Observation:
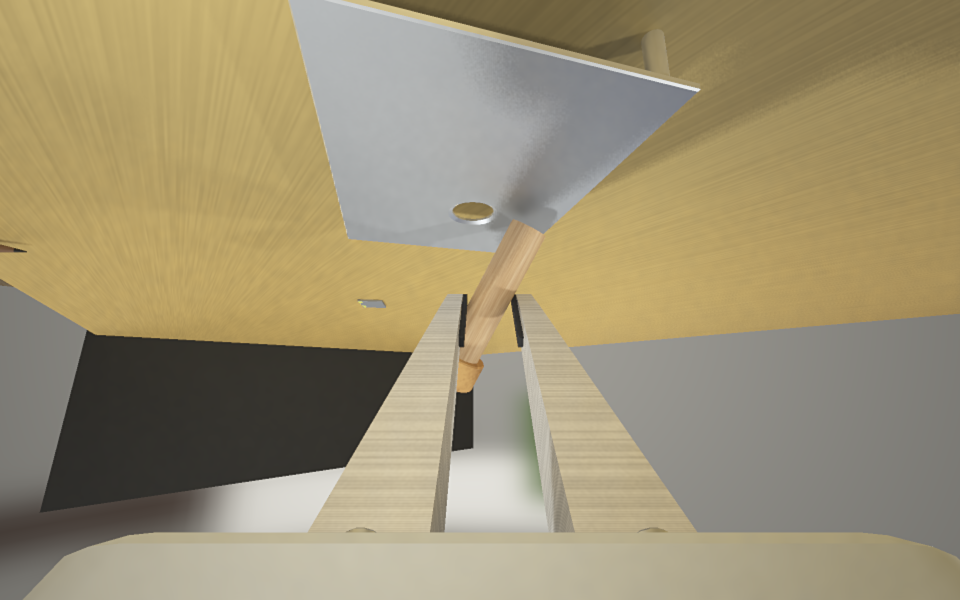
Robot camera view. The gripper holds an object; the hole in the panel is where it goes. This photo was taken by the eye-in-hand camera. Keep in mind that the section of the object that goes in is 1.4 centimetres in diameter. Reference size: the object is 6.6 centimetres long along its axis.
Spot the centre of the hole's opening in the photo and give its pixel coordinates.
[473, 214]
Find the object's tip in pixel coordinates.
[529, 228]
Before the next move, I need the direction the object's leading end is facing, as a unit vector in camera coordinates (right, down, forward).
[0.46, -0.88, -0.13]
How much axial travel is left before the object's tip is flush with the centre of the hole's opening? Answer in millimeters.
5.7 mm
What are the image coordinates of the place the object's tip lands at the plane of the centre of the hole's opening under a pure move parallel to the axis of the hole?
[528, 214]
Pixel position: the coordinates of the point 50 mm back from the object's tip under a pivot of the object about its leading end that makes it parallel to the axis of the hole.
[533, 363]
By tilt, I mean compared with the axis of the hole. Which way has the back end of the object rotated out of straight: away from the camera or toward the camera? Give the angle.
Away from the camera, 20°
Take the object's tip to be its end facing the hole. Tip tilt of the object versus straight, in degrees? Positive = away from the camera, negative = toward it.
-20°
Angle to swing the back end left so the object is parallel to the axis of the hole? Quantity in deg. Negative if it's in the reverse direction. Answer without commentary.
-29
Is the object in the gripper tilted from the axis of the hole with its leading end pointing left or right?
right
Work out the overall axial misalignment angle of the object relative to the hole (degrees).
35 deg
